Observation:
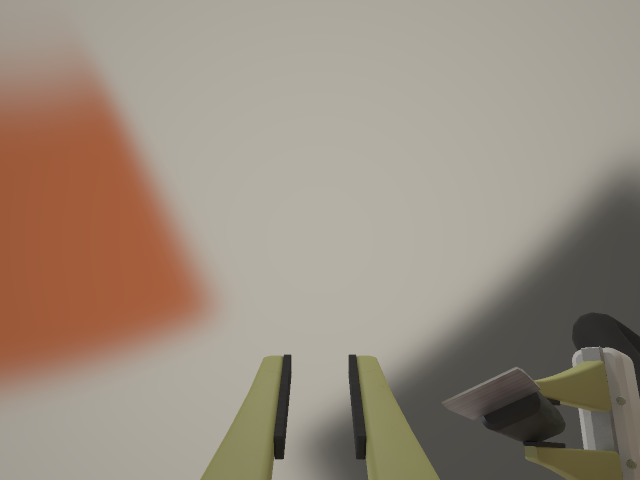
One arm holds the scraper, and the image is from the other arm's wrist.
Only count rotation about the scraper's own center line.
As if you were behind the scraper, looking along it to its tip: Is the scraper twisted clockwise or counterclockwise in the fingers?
clockwise
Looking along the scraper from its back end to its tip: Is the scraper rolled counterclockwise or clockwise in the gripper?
clockwise
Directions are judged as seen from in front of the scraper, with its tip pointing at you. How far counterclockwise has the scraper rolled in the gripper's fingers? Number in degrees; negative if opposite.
24.8
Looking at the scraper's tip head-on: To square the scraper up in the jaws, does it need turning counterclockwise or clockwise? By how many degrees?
clockwise, 24.8°
